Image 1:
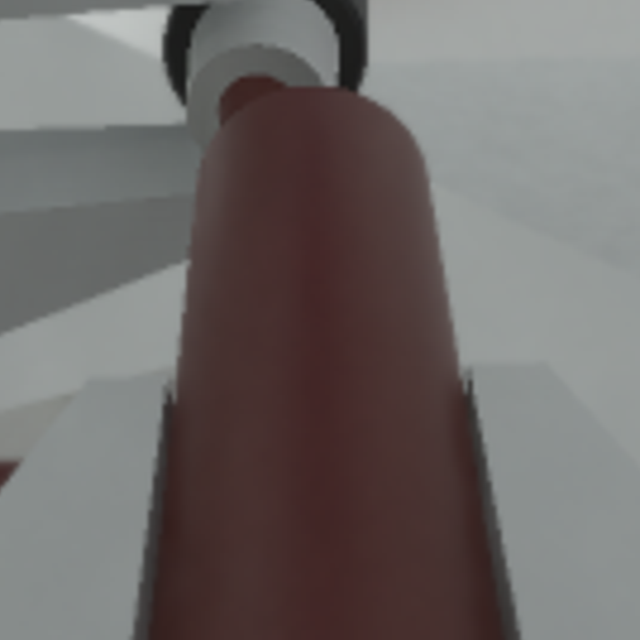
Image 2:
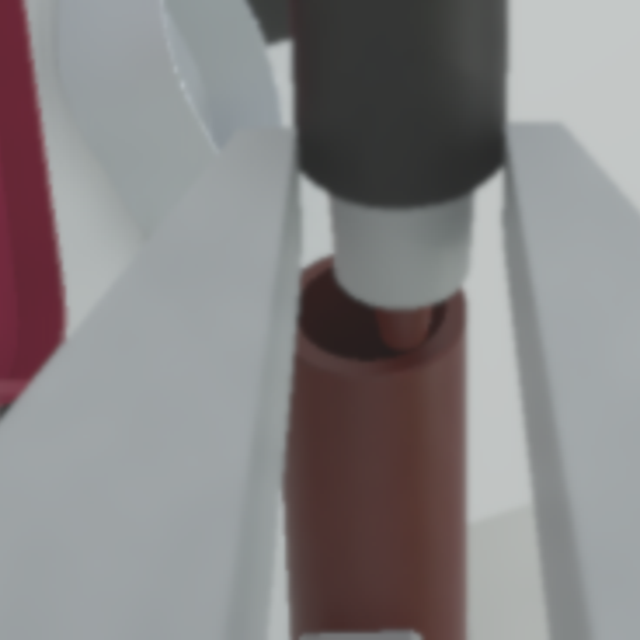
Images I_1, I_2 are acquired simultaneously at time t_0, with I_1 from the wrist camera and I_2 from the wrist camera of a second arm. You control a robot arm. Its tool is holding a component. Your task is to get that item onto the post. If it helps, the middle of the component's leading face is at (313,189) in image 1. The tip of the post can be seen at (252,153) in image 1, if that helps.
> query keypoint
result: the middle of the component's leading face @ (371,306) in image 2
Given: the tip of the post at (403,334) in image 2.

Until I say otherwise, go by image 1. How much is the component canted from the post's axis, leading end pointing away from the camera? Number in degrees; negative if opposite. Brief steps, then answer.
Leading end at (313,189)
30 mm back along its center line: (320,448)
If it were straight, that would be at (301,448)
The difference has a component of 1.6 px nearer to the camera
At about 14.41 px/mm, that's 1.6 / 14.41 = 0.1 mm
Its tail end leans asin(0.1 / 30) = 0° that way
Answer: 0

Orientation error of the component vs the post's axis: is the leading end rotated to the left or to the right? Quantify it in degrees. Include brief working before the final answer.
Leading end at (313,189)
30 mm back along its center line: (320,448)
If it were straight, that would be at (301,448)
The difference has a component of 19.1 px to the right
At about 17.21 px/mm, that's 19.1 / 17.21 = 1.1 mm
Its tail end leans asin(1.1 / 30) = 2° that way, so its leading end points to the left
Answer: 2° left

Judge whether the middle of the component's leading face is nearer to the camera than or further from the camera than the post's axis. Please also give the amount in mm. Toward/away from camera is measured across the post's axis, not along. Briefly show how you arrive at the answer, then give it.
Image 1: leading end at (313,189), post at (252,153)
Image 2: leading end at (371,306), post at (403,334)
Let g be the gap along the axis, d the offset away from image 1's camera, and s the offset to the right in image 1
s ≈ 4.7 mm
In image 1 it looks 2.2 mm out along the axis: 0.47 g + 0.88 d - 0.04 s = 2.2
In image 2 it looks -2.4 mm out along the axis: 0.79 g + 0.06 d - 0.61 s = -2.4
Solving: g = 0.4 mm, d = 2.5 mm
Answer: 2.5 mm further
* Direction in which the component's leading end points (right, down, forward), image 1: [-0.03, -0.34, 0.94]
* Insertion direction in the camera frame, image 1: [0.00, -0.34, 0.94]
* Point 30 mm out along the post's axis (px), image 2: (407,613)
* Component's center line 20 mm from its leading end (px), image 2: (375,483)
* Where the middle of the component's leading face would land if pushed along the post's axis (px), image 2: (371,301)
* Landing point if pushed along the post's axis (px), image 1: (313,186)

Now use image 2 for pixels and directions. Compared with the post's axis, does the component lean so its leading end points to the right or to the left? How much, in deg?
0°
